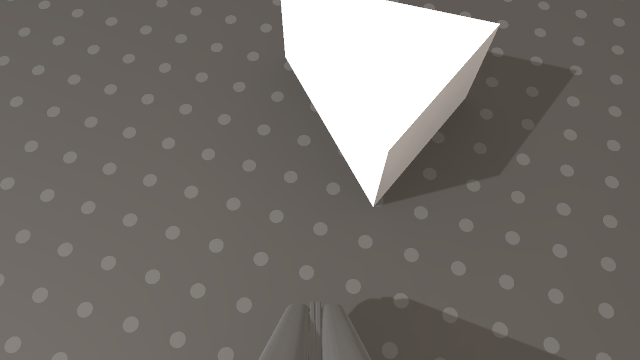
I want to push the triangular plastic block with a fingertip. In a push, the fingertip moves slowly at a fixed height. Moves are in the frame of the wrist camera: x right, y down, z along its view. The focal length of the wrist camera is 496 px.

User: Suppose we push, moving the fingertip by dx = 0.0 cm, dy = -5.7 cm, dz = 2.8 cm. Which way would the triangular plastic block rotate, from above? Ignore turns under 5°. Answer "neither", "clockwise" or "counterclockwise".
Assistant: clockwise
